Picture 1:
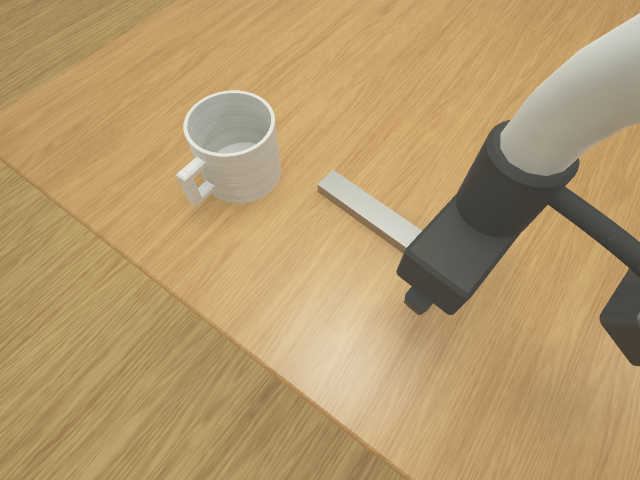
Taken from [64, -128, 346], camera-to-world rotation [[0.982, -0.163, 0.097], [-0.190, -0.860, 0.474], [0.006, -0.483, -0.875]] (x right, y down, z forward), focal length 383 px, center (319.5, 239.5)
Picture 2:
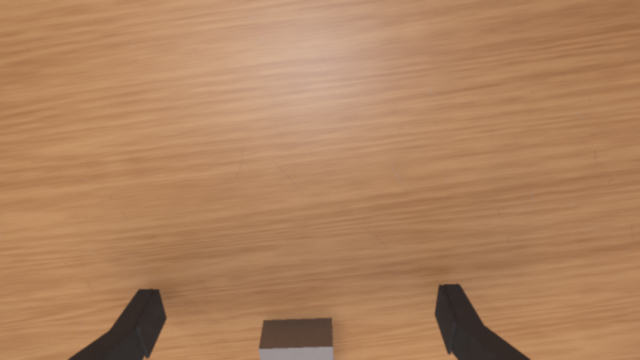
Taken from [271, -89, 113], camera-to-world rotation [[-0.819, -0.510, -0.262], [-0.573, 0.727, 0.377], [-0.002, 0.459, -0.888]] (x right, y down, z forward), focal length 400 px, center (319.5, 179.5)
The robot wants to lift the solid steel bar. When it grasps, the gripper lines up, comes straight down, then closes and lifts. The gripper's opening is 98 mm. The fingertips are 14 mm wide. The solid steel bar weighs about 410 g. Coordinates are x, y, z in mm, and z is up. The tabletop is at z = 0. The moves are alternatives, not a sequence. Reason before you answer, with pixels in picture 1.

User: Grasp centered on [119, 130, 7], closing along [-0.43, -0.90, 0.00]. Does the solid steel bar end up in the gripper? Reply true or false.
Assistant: Open fingertips: [311, 215] and [333, 147]
Their height above the table: 7 mm
Way in: clear.
The fingers overlap it by 7 mm from their tips.
They meet a corner or a slope.
That's too steep for friction to hold.
Answer: false

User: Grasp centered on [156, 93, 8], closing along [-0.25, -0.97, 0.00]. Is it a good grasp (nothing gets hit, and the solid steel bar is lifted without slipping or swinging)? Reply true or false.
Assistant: Open fingertips: [362, 241] and [363, 165]
Their height above the table: 8 mm
Way in: clear.
The fingers overlap it by 6 mm from their tips.
Width at the pads: 44 mm
Once gripped, the pads press on it about 20° from head-on.
Weight: about 410 g
Center of mass: [377, 217], 20 mm horizontally from the middle of where it's gripped
That's more twist than the pads can resist.
Answer: false

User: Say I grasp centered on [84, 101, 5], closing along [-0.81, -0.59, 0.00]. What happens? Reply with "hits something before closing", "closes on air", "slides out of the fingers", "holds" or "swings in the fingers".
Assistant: Open fingertips: [262, 236] and [327, 180]
Their height above the table: 5 mm
Way in: a finger hits the solid steel bar at [332, 178].
Answer: hits something before closing

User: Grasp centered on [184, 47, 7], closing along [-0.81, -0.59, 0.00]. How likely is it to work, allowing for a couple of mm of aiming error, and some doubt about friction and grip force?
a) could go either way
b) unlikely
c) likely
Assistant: Open fingertips: [370, 266] and [428, 205]
Their height above the table: 7 mm
Way in: clear.
The fingers overlap it by 7 mm from their tips.
Width at the pads: 26 mm
Once gripped, the pads press on it head-on.
Weight: about 410 g
Center of mass: [377, 217], 30 mm horizontally from the middle of where it's gripped
The pads can hold that.
Answer: c
